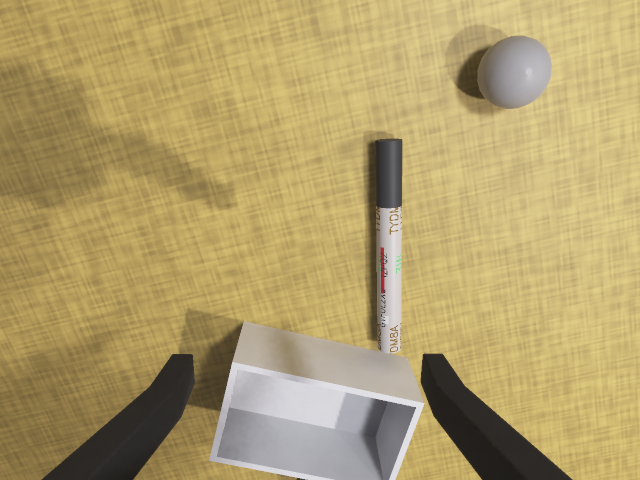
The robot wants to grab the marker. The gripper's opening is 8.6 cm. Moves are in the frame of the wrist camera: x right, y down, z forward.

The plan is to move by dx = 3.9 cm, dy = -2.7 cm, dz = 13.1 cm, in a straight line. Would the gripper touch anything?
No
